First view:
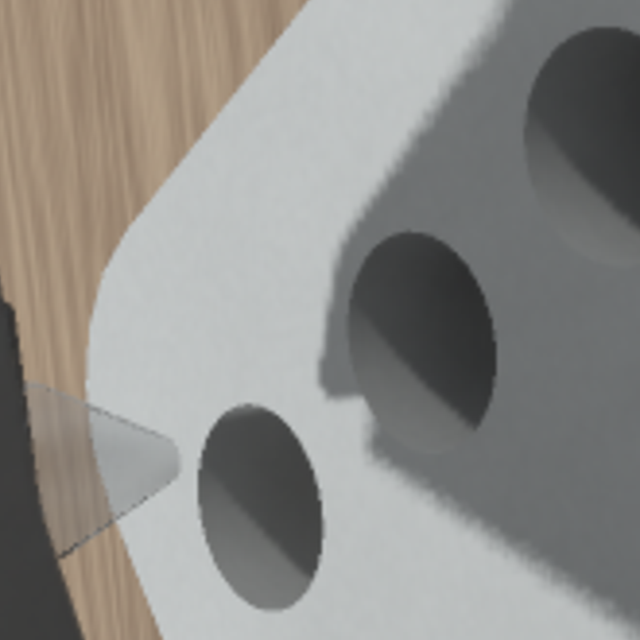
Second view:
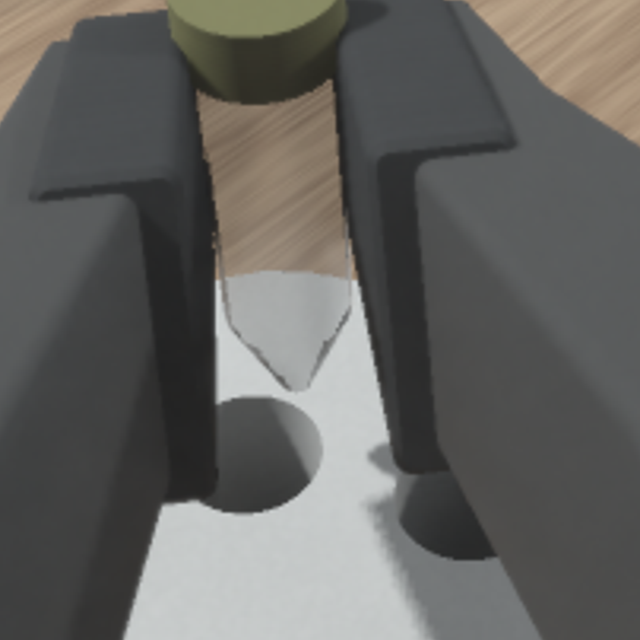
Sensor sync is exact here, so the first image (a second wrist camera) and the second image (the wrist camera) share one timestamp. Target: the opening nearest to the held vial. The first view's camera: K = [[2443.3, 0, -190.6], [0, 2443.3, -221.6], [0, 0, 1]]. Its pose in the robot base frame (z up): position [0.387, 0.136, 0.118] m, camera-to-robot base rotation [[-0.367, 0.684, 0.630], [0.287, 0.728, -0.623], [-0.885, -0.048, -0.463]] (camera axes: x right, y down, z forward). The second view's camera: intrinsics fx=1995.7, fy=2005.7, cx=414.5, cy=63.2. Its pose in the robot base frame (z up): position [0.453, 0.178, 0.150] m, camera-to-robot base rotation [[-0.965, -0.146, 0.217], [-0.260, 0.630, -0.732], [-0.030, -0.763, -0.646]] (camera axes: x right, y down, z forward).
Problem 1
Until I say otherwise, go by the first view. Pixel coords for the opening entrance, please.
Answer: (258, 506)
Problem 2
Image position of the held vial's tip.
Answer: (168, 458)
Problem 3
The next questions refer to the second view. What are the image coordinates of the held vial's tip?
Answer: (296, 380)
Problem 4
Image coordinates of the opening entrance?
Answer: (248, 453)
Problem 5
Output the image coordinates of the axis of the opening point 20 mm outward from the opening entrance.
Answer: (225, 273)
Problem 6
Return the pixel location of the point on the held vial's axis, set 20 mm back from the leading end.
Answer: (276, 187)
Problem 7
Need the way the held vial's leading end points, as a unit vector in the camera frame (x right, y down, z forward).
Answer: [0.03, 0.76, 0.65]
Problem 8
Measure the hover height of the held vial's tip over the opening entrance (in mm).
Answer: 7.9 mm
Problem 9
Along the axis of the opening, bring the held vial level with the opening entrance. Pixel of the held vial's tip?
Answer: (303, 447)
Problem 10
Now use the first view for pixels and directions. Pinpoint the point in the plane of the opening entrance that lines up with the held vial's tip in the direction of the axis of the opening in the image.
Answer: (281, 447)
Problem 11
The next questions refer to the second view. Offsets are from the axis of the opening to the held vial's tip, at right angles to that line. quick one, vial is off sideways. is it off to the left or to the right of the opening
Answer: to the right
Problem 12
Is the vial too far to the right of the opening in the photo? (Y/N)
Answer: Y
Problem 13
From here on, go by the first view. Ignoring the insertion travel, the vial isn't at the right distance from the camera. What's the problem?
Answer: It's too close to the camera.
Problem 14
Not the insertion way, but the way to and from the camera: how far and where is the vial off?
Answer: 2.9 mm too close to the camera
